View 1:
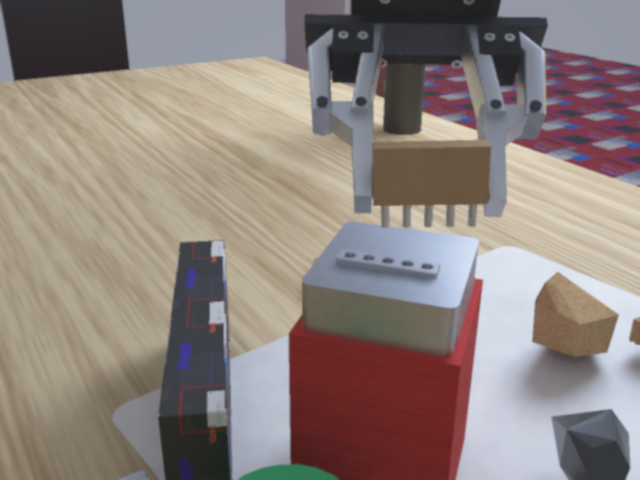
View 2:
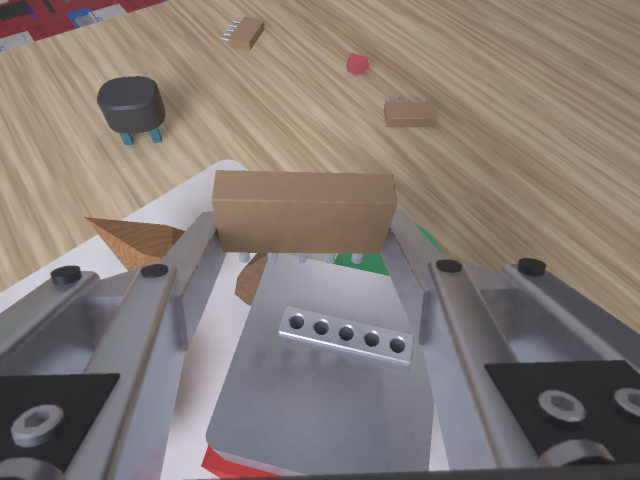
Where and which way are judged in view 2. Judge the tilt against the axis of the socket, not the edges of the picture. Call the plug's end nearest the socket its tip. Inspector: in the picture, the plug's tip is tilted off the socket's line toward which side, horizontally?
Left
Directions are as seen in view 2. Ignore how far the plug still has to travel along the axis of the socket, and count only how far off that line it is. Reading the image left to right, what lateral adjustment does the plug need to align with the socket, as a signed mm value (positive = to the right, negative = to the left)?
+15.1 mm
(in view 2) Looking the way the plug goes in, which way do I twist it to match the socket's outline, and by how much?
Clockwise, 15°
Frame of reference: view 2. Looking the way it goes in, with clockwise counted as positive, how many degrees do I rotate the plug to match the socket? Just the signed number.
+15
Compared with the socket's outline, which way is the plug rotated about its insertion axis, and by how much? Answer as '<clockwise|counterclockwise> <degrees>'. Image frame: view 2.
counterclockwise 15
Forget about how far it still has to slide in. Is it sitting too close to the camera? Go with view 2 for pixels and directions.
No
